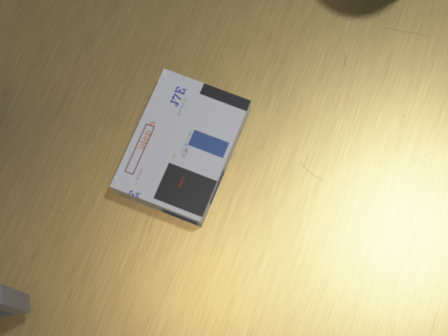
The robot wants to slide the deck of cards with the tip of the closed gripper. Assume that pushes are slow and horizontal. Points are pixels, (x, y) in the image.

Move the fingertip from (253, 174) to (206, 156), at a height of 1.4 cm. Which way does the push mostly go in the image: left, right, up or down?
left

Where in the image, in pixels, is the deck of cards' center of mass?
(182, 147)

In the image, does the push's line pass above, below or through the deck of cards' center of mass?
Through it

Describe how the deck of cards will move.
It slides along with almost no turn.
